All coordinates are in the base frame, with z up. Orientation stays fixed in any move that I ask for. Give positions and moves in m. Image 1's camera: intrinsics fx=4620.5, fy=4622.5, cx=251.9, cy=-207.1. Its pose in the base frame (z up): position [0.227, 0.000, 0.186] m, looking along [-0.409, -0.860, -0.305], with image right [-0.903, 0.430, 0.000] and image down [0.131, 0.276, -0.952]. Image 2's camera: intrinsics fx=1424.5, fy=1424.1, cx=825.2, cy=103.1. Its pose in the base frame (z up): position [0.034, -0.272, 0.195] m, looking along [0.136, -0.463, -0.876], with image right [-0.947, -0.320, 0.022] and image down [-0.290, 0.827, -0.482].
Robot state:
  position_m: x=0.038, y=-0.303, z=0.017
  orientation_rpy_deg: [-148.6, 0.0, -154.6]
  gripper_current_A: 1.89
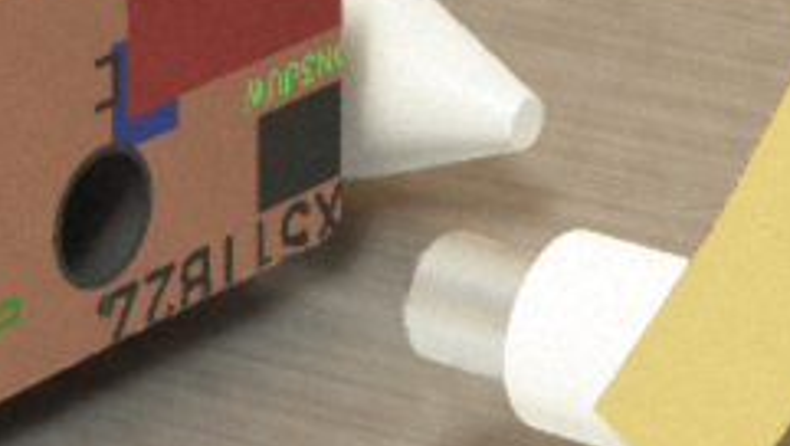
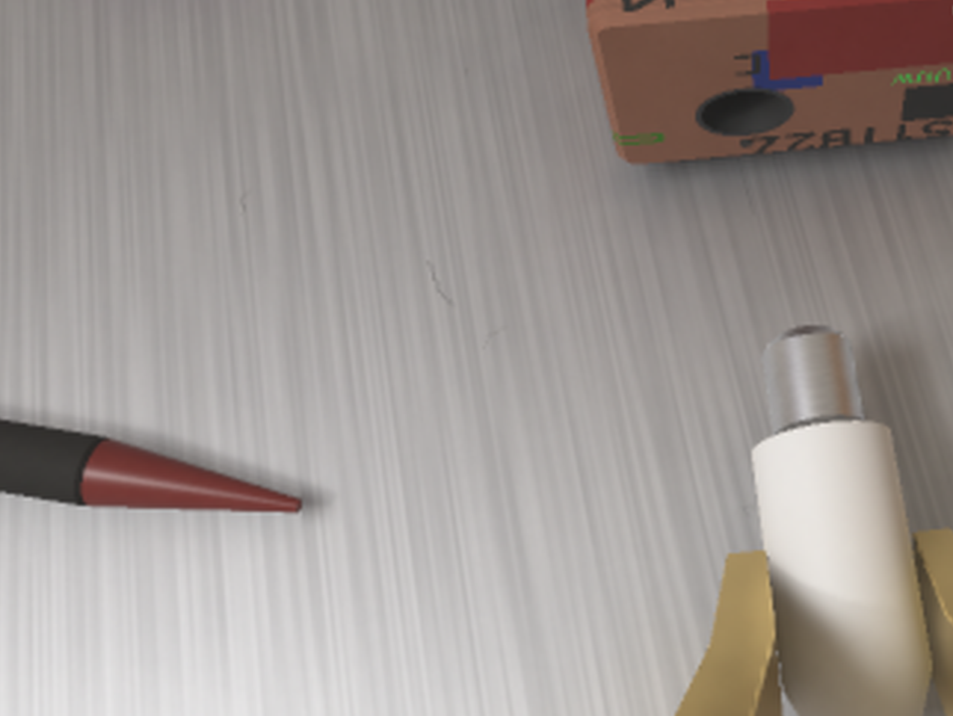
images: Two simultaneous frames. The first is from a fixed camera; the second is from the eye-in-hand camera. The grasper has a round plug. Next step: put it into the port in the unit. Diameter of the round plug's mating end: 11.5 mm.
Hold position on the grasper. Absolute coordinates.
x=0.038, y=-0.303, z=0.017
